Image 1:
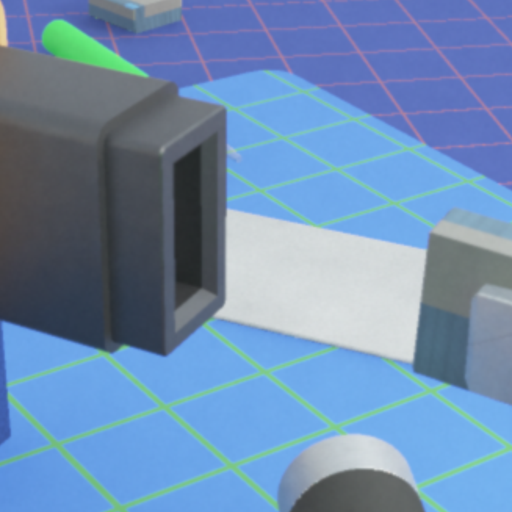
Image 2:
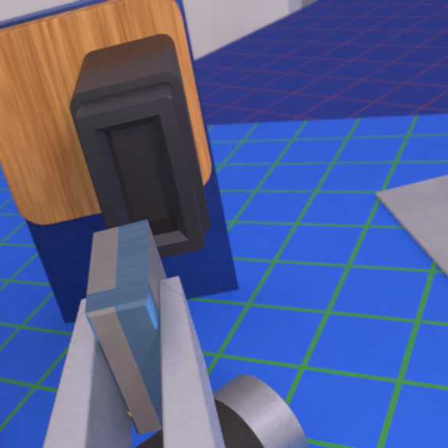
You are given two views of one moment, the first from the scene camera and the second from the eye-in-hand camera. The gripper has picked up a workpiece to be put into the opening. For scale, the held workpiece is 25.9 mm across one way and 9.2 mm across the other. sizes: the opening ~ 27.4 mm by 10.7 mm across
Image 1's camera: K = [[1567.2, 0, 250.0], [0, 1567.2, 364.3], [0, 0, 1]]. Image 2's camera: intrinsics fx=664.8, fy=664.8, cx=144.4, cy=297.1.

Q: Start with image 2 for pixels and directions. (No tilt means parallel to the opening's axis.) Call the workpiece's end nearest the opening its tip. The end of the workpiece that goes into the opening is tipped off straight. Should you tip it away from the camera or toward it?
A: away
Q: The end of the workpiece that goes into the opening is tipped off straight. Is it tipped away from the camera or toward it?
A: toward
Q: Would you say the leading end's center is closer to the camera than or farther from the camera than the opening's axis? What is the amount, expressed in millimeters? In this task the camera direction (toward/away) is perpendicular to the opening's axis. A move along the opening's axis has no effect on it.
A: Closer, 0.5 mm
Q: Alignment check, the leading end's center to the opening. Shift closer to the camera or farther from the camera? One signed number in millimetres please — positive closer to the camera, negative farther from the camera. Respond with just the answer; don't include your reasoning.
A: -0.5
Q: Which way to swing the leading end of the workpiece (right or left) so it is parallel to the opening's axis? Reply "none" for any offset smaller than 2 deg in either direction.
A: none
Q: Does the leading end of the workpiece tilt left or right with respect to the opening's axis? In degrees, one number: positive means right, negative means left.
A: -0.2
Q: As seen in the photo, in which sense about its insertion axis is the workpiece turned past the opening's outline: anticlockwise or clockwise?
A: anticlockwise
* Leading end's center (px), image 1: (430, 290)
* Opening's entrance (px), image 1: (196, 232)
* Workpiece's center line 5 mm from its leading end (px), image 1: (459, 299)
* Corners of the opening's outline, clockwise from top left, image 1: (179, 169), (211, 146), (211, 291), (181, 317)
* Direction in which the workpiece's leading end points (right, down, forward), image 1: [-0.88, -0.31, 0.37]
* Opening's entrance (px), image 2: (143, 187)
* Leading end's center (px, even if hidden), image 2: (142, 285)
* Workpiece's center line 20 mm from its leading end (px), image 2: (142, 363)
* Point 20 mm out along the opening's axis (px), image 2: (143, 228)
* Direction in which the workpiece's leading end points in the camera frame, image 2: [0.00, -0.60, 0.80]
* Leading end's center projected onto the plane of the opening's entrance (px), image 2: (143, 185)
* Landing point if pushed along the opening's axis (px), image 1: (196, 230)
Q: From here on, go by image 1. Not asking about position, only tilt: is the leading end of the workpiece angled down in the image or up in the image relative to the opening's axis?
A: Up
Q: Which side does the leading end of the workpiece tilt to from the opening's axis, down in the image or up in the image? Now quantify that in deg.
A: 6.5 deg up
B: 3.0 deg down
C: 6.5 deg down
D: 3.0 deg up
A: D
